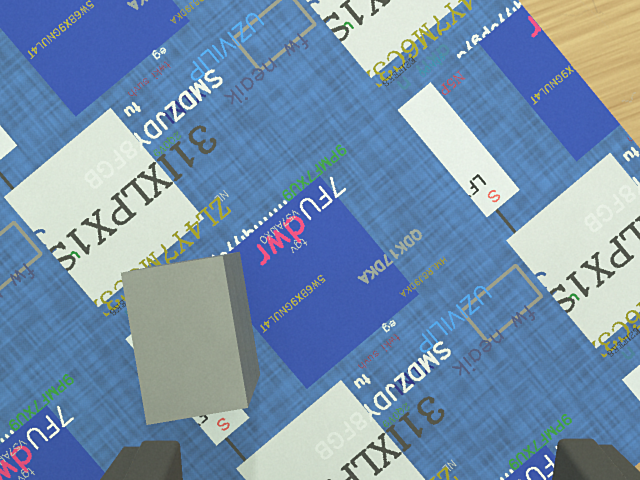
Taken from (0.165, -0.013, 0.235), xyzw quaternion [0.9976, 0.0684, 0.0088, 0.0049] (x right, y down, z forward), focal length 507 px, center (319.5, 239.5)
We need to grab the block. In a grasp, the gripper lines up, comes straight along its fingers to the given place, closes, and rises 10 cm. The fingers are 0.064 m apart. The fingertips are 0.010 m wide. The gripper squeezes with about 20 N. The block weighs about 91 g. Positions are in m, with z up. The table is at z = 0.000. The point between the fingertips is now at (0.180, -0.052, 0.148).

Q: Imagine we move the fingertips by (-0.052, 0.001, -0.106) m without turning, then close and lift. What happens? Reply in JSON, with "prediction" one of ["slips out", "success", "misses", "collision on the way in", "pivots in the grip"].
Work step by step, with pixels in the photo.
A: Open fingertips: (118, 319) and (286, 319)
Their height above the table: 0.042 m
Way in: clear.
The fingers overlap it by 0.005 m from their tips.
Width at the pads: 0.039 m
Once gripped, the pads press on it about 5° from head-on.
Weight: about 91 g
Center of mass: (198, 329)
The pads can hold that.
Answer: {"prediction": "success"}

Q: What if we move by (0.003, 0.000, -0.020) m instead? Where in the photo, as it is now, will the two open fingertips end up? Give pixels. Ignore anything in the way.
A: (219, 429) and (520, 428)

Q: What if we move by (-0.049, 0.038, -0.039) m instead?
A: (44, 219) and (304, 220)

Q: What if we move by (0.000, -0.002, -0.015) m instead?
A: (197, 447) and (514, 445)

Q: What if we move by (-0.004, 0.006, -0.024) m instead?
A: (195, 388) and (485, 387)

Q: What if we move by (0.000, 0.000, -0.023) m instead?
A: (210, 421) and (501, 420)
